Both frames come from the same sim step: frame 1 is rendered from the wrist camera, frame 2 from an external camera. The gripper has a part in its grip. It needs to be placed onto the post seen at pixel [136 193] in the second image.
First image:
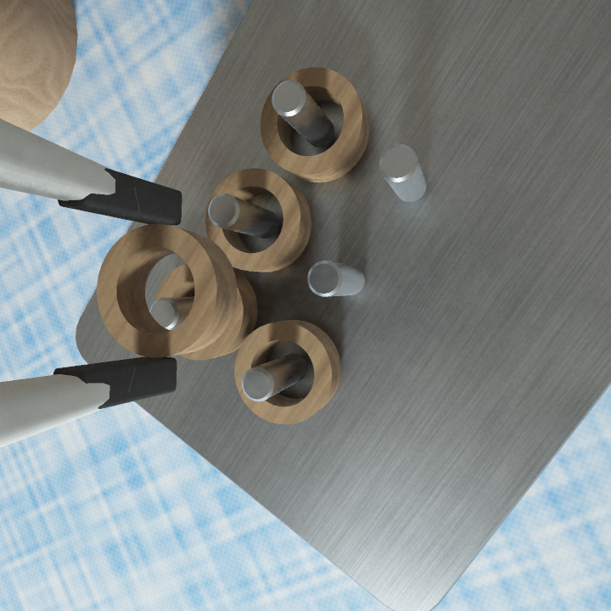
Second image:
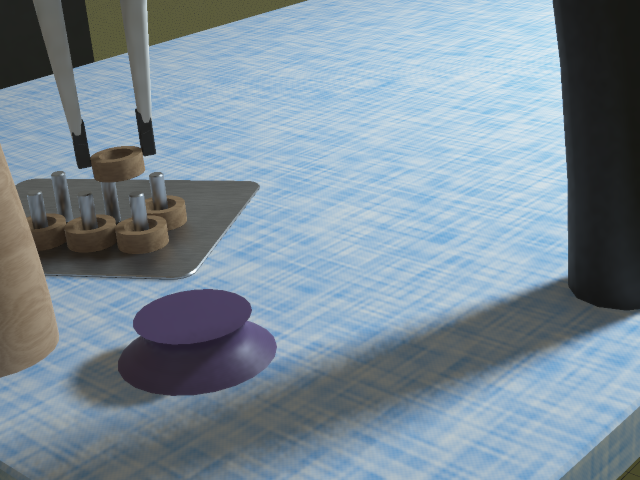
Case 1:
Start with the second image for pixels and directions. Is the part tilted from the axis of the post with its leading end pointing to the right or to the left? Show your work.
Leading end at (119, 173)
10 mm back along its center line: (116, 157)
If it were straight, that would be at (117, 157)
The difference has a component of 0.7 px to the left
At about 1.79 px/mm, that's 0.7 / 1.79 = 0.4 mm
Its tail end leans asin(0.4 / 10) = 2° that way, so its leading end points to the right
Answer: right
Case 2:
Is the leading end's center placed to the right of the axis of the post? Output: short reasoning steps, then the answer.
Leading end at (119, 173), post at (136, 193)
Gap along the axis ≈ 9.6 mm
Pushed straight on, it lands at (122, 189)
Its miss has a component of 13.0 px to the left
Scale that way ≈ 1.78 px/mm
Offset = 13.0 / 1.78 = 7.3 mm
Answer: no
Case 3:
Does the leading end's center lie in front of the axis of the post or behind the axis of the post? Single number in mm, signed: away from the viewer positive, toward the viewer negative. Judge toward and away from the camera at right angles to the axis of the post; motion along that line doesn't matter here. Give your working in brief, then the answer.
The second image: leading end at (119, 173), post at (136, 193)
The first image: leading end at (180, 292), post at (162, 314)
Let g be the gap along the axis, d the offset away from the second image's camera, and s the offset to the right in the second image
s ≈ -7.3 mm
In the second image it looks 12.3 mm out along the axis: 0.94 g + 0.34 d = 12.3
In the first image it looks -4.6 mm out along the axis: 0.52 g - 0.83 d + 0.19 s = -4.6
Solving: g = 9.5 mm, d = 9.8 mm
Answer: 9.8
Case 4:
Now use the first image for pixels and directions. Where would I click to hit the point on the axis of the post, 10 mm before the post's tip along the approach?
(140, 315)
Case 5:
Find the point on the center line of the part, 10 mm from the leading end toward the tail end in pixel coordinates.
(159, 291)
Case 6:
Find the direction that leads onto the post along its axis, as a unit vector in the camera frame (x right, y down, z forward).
[0.28, -0.03, 0.96]
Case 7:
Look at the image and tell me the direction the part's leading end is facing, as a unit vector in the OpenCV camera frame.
[0.25, 0.00, 0.97]
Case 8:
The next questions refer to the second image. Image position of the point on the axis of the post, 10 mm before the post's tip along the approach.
(133, 176)
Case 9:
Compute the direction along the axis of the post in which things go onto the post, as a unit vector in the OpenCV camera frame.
[0.07, 0.92, 0.39]
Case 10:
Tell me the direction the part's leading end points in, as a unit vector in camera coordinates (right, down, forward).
[0.12, 0.92, 0.38]
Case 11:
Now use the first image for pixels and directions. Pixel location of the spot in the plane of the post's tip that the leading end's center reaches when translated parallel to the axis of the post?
(199, 292)
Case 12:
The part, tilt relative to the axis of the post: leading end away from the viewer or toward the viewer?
away
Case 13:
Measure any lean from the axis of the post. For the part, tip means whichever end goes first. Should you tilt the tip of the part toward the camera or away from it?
toward
